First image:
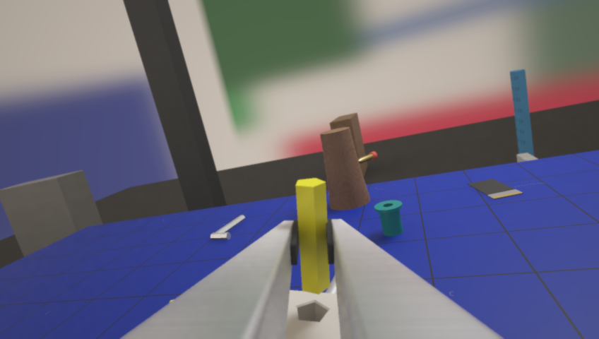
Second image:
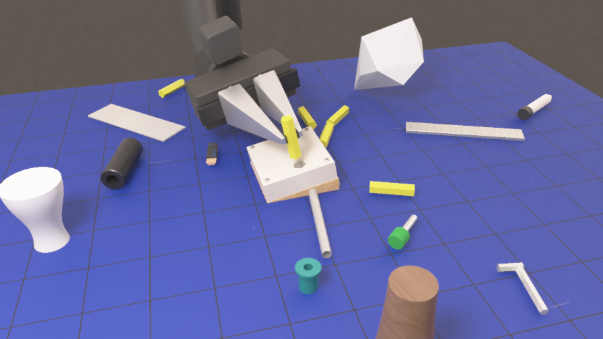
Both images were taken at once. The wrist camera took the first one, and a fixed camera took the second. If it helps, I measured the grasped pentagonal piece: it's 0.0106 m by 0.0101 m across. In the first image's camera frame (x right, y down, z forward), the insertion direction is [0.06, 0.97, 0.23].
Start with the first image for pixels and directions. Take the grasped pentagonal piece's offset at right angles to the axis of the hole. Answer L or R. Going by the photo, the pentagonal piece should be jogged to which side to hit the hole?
L
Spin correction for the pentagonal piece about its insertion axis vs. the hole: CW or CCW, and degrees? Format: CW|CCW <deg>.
CCW 12
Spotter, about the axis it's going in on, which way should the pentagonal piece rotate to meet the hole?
Counterclockwise
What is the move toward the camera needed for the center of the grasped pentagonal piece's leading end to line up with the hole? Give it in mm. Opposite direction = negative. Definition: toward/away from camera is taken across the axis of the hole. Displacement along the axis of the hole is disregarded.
0
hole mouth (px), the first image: (311, 310)
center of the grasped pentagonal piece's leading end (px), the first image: (315, 286)
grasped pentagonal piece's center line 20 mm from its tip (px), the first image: (312, 237)
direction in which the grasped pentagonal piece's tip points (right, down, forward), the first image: [0.06, 0.97, 0.24]
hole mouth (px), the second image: (299, 164)
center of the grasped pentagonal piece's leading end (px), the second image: (295, 156)
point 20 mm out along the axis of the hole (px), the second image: (295, 146)
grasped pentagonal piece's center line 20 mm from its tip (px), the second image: (291, 137)
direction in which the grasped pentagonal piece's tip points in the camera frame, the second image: [0.18, 0.80, 0.58]
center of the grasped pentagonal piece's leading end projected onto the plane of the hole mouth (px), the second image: (297, 165)
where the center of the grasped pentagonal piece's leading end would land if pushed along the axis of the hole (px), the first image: (316, 310)
